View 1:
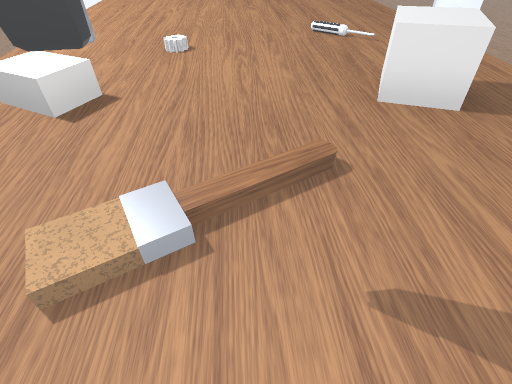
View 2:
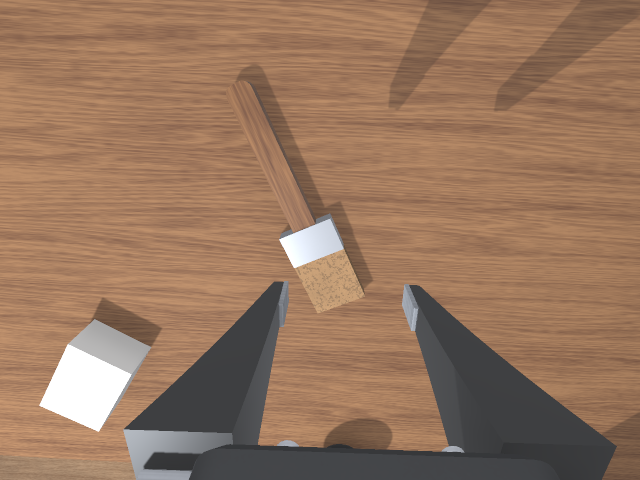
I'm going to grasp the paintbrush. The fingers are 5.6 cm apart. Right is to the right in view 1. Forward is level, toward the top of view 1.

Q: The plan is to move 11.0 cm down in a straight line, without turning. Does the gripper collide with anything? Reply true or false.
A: true
